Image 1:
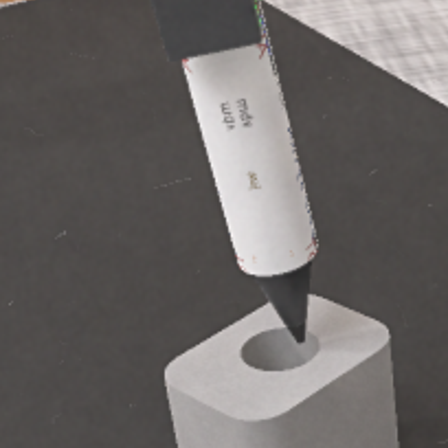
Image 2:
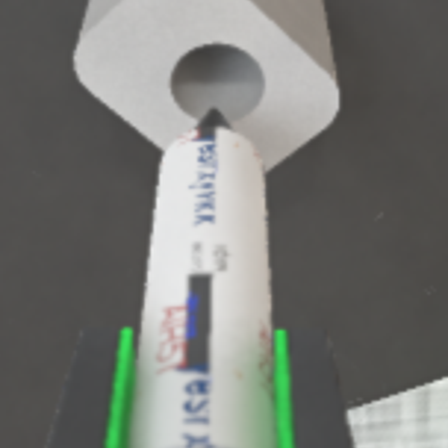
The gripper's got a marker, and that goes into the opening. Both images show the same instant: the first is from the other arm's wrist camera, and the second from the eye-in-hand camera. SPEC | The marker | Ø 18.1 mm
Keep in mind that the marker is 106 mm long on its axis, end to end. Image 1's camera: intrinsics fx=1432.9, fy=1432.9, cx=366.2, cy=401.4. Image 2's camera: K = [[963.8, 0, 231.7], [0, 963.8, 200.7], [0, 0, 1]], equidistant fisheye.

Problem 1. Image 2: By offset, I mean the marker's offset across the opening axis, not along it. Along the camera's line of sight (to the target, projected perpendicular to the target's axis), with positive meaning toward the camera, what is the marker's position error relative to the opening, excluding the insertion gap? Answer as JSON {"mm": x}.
{"mm": -5}

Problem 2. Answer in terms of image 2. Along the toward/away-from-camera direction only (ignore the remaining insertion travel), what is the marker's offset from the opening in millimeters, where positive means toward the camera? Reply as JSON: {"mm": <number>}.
{"mm": -5}

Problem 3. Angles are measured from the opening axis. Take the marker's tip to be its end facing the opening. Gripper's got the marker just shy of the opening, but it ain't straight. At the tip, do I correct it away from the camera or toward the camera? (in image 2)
Toward

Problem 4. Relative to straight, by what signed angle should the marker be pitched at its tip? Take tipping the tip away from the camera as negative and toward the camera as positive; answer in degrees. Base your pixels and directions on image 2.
+6°

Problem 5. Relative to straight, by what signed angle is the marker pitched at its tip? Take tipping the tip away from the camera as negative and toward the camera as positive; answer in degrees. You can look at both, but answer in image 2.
-6°
